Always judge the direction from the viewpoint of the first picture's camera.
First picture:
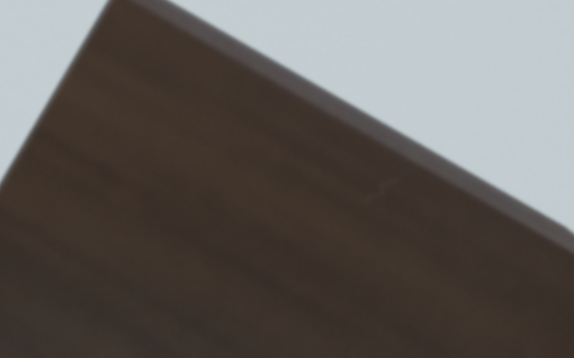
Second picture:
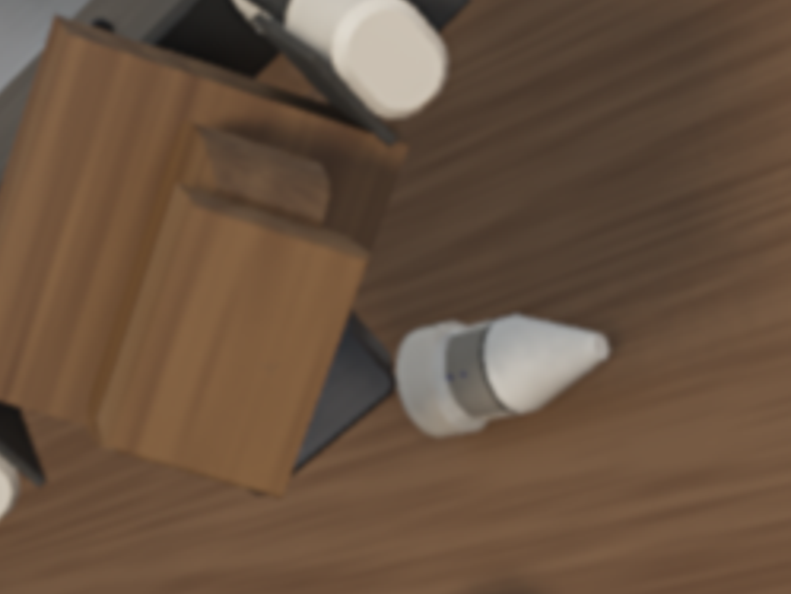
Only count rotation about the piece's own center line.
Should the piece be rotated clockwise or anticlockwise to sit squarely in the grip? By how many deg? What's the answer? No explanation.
27 degrees anticlockwise
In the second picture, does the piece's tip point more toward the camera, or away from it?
toward
